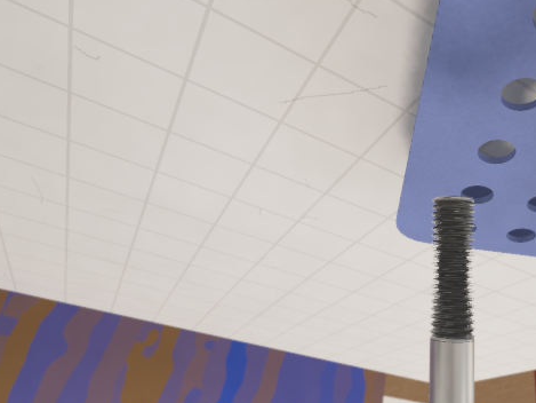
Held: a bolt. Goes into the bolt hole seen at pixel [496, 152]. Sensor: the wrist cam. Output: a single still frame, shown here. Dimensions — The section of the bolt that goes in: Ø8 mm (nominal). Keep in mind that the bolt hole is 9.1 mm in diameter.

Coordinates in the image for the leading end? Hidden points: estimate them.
(453, 199)
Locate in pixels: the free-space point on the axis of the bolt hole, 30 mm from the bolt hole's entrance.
(501, 269)
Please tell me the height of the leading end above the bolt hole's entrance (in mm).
23
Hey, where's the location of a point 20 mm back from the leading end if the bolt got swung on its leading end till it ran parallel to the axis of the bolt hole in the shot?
(450, 304)
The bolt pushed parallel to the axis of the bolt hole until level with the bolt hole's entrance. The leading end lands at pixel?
(455, 108)
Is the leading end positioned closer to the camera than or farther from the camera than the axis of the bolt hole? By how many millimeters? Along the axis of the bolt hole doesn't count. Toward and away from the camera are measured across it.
15 mm closer
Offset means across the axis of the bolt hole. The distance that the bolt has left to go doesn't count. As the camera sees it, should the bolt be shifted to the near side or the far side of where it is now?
the far side
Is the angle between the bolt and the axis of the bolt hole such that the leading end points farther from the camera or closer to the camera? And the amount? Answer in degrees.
24° closer
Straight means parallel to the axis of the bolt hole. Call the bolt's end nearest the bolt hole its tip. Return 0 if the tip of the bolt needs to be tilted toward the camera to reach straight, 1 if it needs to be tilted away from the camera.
1
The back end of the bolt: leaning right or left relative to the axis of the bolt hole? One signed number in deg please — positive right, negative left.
-1
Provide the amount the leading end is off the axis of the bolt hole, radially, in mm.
18
